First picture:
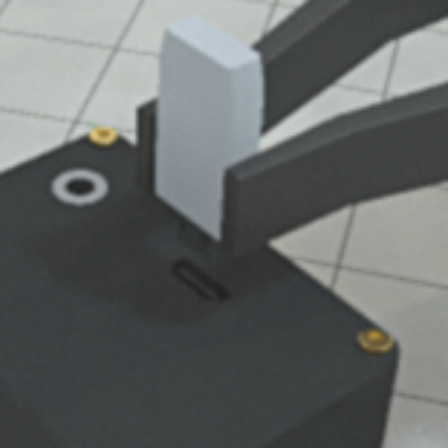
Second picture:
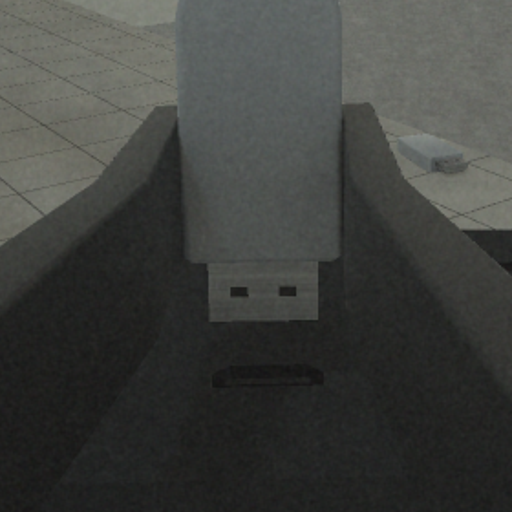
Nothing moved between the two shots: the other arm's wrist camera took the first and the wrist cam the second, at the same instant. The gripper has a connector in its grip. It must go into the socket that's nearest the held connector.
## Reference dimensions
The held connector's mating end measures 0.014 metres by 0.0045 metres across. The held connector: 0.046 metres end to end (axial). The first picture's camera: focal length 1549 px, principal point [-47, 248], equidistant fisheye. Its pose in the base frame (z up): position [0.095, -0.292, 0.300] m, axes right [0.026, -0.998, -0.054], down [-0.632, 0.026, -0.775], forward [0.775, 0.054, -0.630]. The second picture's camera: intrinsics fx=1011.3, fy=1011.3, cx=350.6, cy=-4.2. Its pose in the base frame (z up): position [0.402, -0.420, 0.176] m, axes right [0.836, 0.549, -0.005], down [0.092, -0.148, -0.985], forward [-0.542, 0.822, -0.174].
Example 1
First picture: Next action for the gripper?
It's lined up and straight, so push it straight in.
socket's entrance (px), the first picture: [198, 280]
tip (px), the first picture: [201, 246]
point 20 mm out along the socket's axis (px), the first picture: [203, 199]
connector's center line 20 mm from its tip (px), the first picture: [206, 162]
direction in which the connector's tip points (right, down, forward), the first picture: [0.06, 0.78, 0.63]
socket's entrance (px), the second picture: [267, 375]
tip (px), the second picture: [264, 314]
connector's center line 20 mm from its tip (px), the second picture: [262, 168]
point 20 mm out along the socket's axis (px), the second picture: [264, 232]
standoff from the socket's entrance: 8.7 mm
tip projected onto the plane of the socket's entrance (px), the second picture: [266, 375]
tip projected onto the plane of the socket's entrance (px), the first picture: [199, 281]
